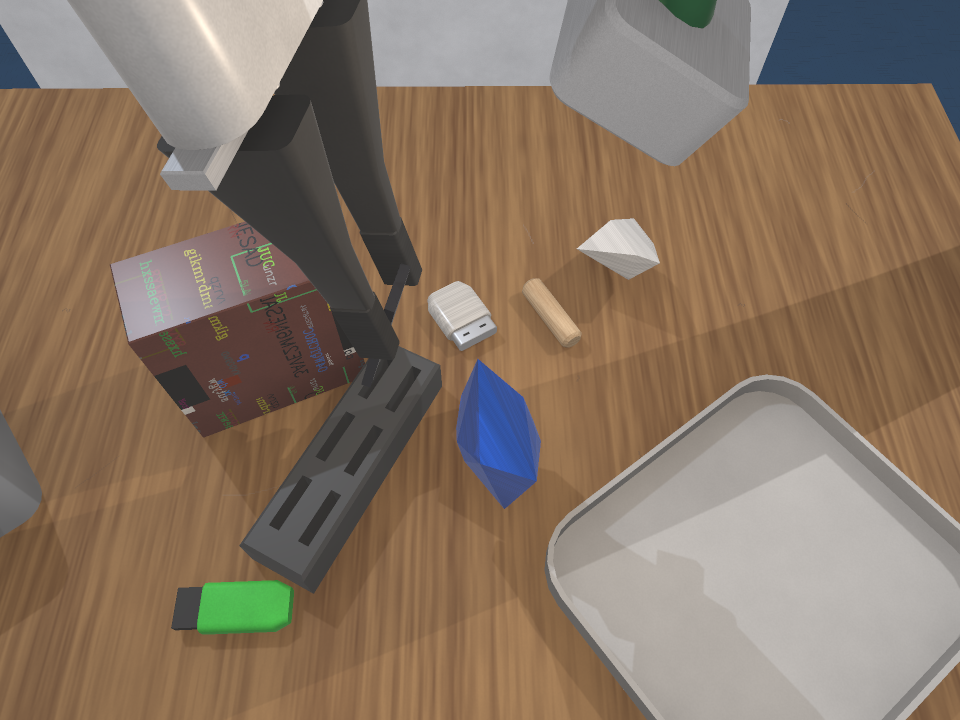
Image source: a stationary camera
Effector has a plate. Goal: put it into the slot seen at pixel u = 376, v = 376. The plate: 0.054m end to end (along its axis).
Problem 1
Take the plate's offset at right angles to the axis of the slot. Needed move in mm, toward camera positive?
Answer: -9.8 mm
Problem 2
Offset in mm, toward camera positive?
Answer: 9.8 mm
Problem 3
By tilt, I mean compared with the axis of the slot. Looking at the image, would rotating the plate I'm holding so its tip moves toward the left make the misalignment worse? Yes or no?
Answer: Yes
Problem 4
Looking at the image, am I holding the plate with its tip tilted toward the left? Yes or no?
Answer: Yes
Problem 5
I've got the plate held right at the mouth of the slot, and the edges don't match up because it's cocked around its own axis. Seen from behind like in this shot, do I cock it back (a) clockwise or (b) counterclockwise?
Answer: a
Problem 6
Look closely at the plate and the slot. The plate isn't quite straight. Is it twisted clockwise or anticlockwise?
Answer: anticlockwise
